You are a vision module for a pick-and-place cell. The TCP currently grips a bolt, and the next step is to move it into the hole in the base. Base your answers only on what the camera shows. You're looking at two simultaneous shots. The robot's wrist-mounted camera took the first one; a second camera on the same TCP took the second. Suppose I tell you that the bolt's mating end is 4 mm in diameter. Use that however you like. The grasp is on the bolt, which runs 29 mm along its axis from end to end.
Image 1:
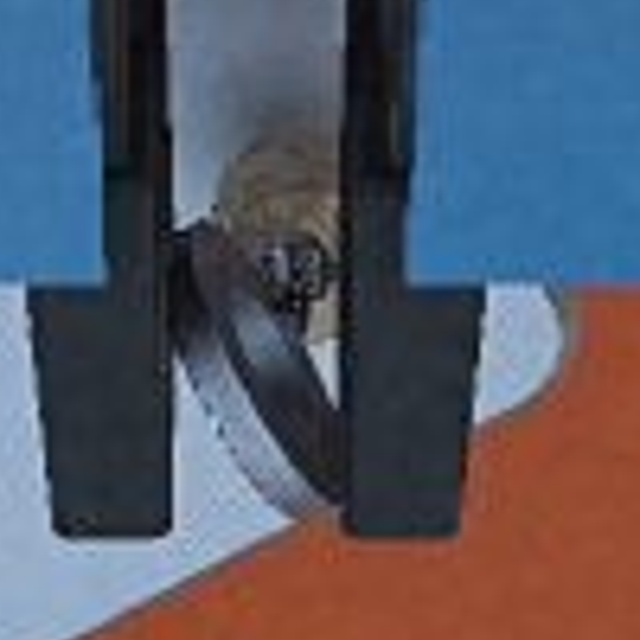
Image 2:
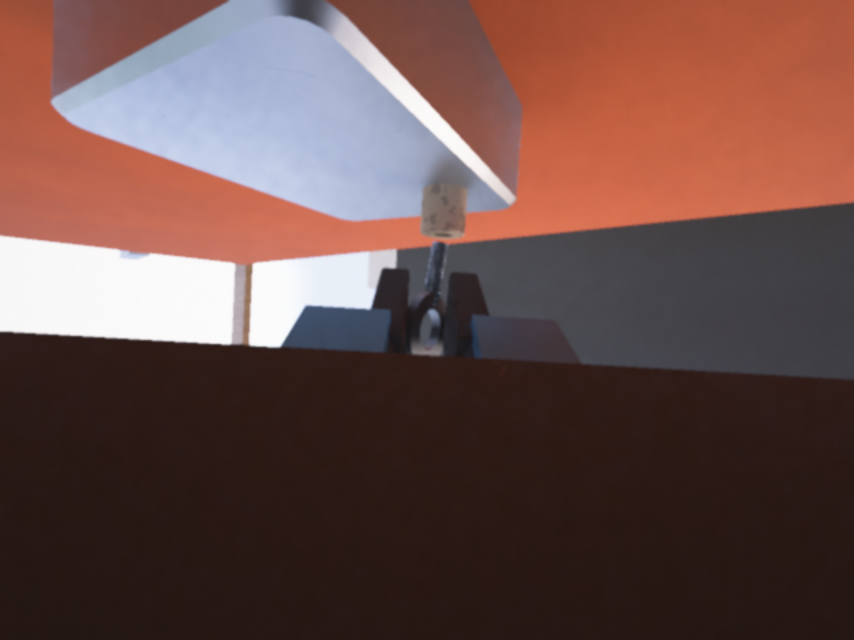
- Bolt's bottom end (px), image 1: (291, 269)
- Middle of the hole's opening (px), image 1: (297, 271)
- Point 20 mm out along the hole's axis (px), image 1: (302, 408)
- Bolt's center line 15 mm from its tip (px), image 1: (266, 342)
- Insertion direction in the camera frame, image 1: [0.00, -0.54, 0.84]
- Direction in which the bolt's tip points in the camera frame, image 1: [0.11, -0.44, 0.89]
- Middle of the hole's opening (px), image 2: (442, 235)
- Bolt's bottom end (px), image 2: (440, 243)
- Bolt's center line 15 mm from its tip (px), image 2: (430, 305)
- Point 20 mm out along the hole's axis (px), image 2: (437, 318)
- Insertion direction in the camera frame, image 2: [0.06, -1.00, -0.04]
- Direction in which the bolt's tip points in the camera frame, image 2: [0.16, -0.98, 0.08]
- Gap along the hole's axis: 2 mm
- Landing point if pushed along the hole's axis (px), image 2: (440, 234)
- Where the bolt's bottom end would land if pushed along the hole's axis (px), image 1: (291, 255)
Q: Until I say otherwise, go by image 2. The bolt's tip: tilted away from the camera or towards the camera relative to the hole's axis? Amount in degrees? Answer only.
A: 7° away
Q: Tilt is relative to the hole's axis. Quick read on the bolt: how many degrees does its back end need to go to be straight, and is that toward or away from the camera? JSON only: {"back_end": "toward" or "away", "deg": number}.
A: {"back_end": "away", "deg": 7}
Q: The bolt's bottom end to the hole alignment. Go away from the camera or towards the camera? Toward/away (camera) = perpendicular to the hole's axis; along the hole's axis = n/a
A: Away
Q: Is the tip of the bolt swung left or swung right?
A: It's swung right.
